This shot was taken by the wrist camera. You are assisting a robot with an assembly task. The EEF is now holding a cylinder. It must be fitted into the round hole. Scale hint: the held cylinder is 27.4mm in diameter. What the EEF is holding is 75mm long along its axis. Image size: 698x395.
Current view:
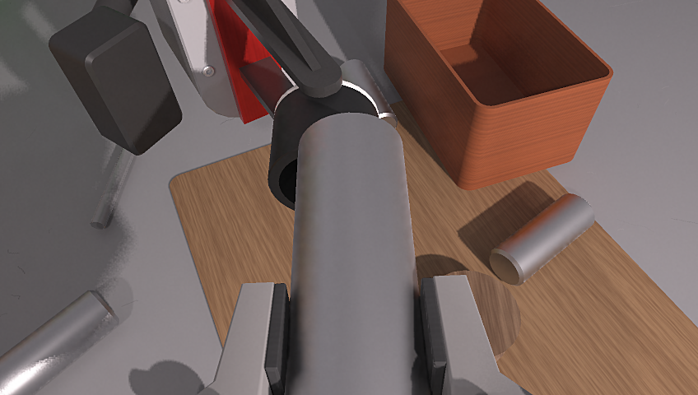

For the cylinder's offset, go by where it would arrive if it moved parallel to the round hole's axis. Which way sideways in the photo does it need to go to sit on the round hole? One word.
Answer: left
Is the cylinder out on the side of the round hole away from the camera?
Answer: No
